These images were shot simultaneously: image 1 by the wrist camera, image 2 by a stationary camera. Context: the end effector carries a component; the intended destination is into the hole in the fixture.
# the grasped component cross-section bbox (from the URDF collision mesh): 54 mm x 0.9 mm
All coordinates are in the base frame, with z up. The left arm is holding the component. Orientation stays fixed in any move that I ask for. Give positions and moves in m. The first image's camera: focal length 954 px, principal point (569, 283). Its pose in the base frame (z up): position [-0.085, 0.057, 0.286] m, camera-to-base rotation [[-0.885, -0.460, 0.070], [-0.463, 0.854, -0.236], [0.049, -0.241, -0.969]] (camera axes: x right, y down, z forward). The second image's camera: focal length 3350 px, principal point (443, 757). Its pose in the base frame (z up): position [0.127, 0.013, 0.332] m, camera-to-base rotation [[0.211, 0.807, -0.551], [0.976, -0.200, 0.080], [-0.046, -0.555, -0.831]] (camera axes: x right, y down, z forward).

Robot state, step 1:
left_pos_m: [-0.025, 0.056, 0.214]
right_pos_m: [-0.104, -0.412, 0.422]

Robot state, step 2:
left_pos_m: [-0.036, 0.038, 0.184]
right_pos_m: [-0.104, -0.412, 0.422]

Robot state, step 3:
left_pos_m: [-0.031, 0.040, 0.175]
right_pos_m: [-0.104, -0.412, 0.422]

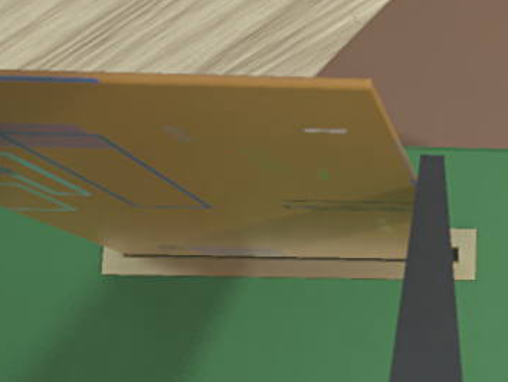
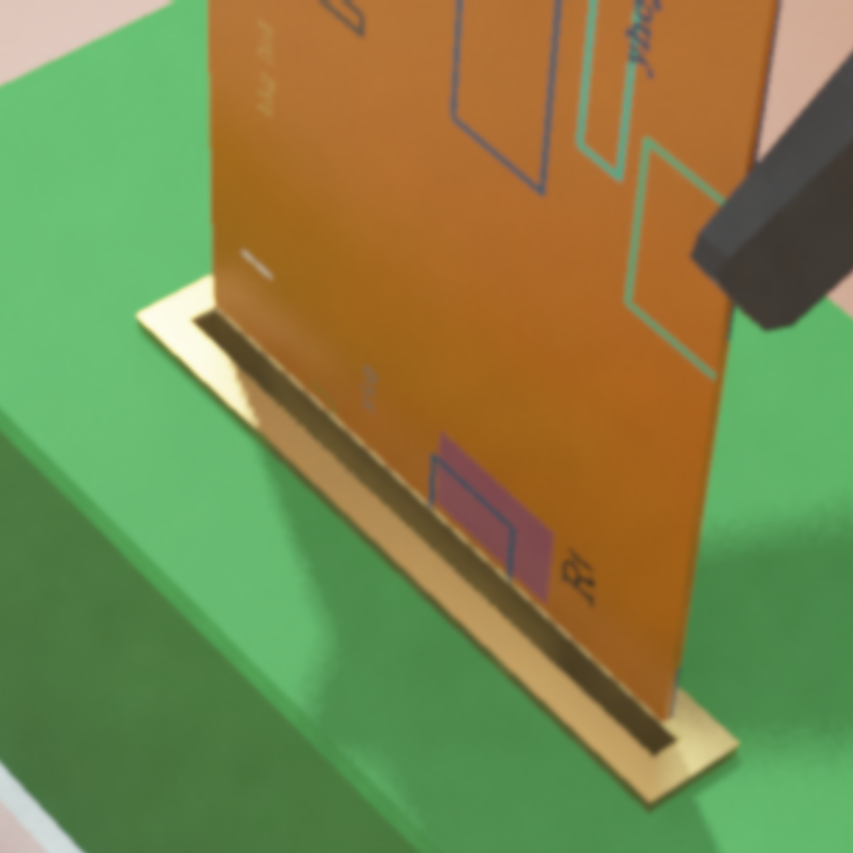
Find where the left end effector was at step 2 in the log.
[-0.036, 0.038, 0.184]

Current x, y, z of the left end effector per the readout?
[-0.031, 0.040, 0.175]
